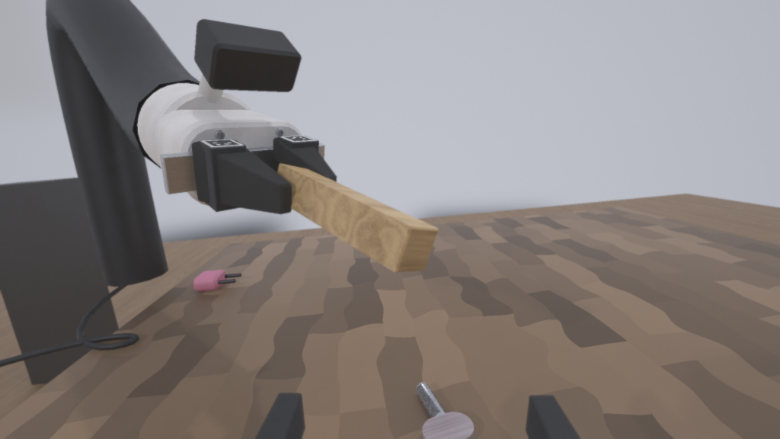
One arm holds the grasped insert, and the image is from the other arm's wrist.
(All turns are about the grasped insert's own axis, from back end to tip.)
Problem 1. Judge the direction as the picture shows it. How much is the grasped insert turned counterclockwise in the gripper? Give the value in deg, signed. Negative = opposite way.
-17
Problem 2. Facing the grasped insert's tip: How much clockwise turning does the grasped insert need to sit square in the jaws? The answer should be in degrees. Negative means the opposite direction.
-17
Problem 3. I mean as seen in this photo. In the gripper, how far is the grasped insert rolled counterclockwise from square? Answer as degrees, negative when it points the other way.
-17
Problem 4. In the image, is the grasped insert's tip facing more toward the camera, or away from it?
toward
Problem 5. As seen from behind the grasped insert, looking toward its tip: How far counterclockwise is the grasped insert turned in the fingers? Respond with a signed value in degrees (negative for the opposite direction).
17
